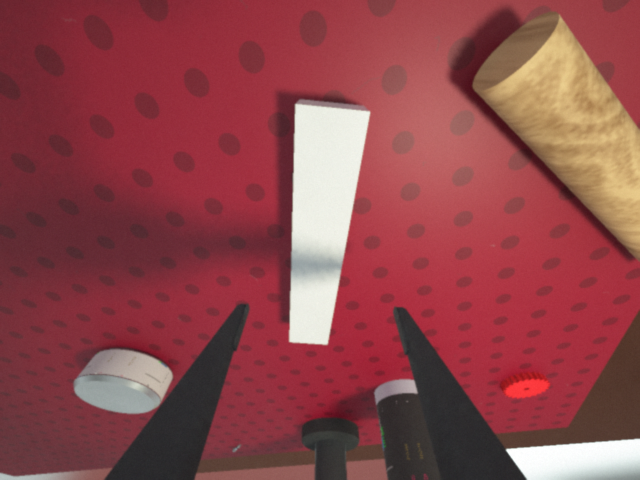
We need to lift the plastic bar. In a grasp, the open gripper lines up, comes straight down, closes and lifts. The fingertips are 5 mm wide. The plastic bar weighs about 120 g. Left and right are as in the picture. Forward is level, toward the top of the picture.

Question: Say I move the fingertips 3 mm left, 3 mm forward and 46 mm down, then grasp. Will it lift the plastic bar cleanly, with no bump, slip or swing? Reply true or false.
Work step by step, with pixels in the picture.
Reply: Open fingertips: (261, 251) and (374, 253)
Their height above the table: 10 mm
Way in: clear.
The fingers overlap it by 12 mm from their tips.
Width at the pads: 33 mm
Once gripped, the pads press on it about 5° from head-on.
Weight: about 120 g
Center of mass: (317, 253), 1 mm horizontally from the middle of where it's gripped
The pads can hold that.
Answer: true

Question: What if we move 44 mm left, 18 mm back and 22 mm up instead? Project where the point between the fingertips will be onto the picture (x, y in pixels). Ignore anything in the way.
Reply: (237, 362)
